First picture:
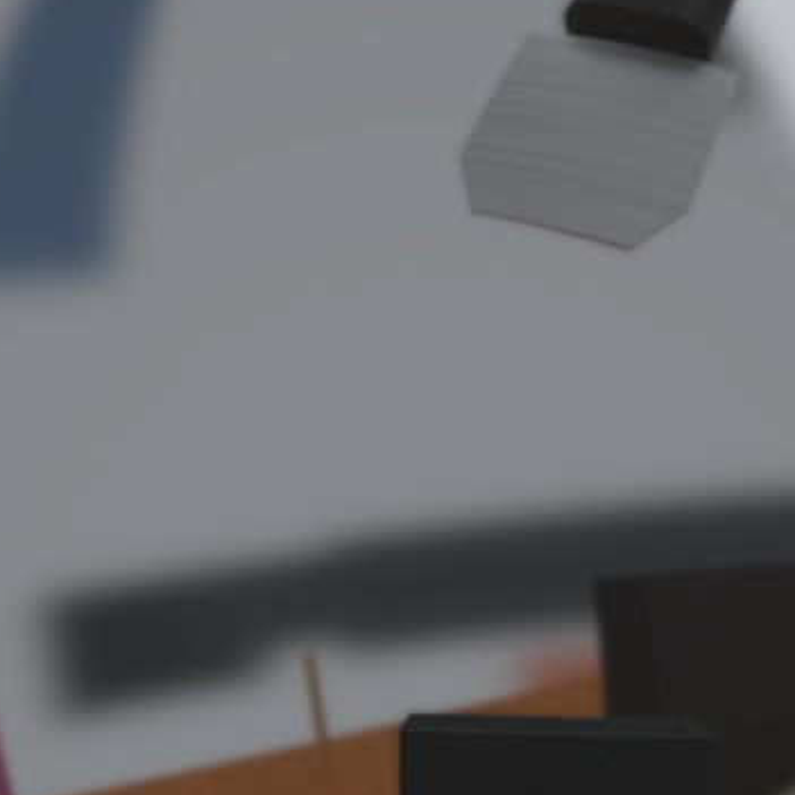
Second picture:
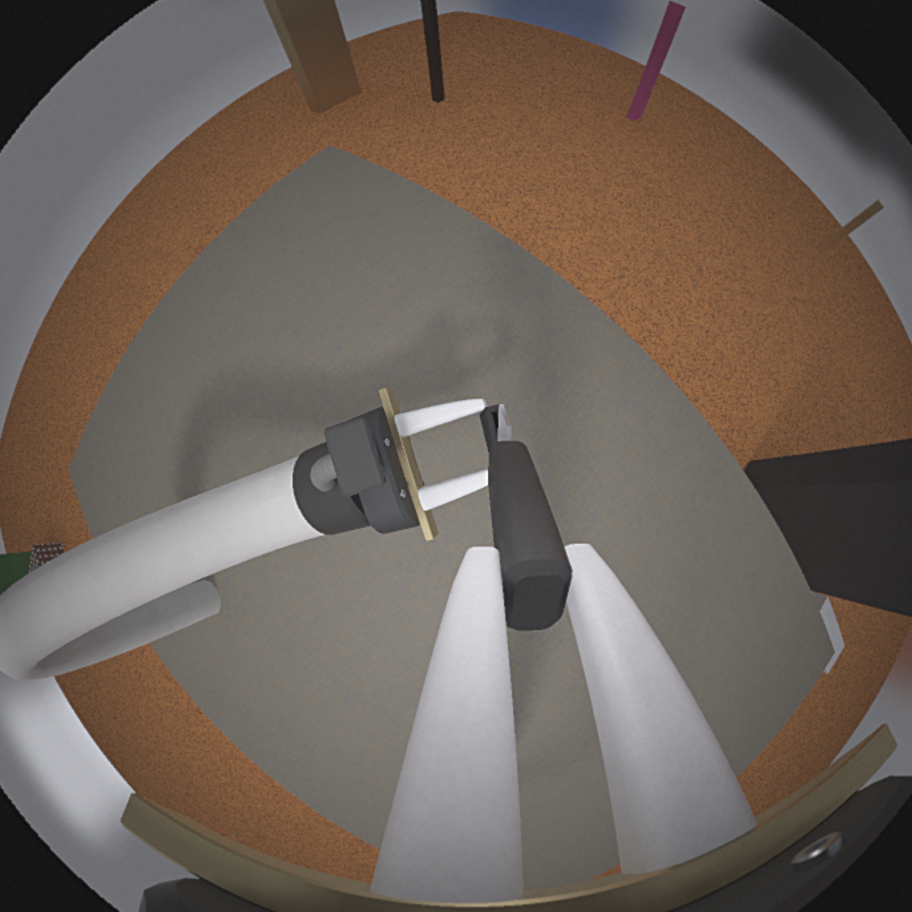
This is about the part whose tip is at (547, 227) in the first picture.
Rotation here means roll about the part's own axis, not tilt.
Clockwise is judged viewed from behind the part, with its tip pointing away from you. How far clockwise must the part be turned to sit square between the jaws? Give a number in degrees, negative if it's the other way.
0
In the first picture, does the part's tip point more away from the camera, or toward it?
toward
